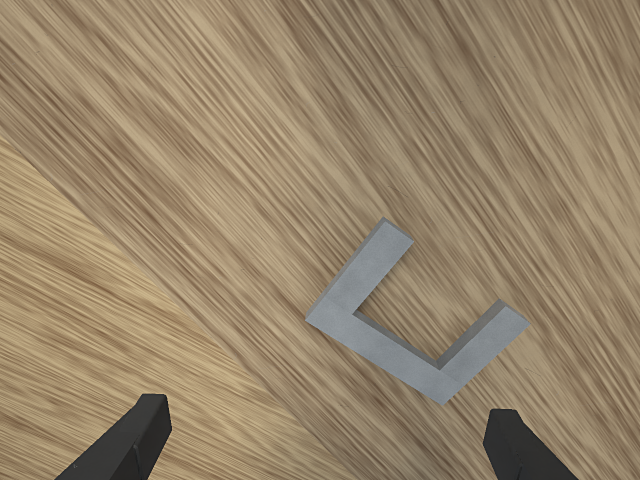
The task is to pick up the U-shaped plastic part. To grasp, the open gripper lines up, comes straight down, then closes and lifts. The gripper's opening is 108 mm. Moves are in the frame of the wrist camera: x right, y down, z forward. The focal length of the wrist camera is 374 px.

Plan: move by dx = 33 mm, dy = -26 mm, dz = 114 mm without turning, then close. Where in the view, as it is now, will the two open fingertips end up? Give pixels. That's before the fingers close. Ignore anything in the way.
(291, 292) and (458, 298)

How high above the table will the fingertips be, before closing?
6 mm

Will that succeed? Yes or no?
Yes
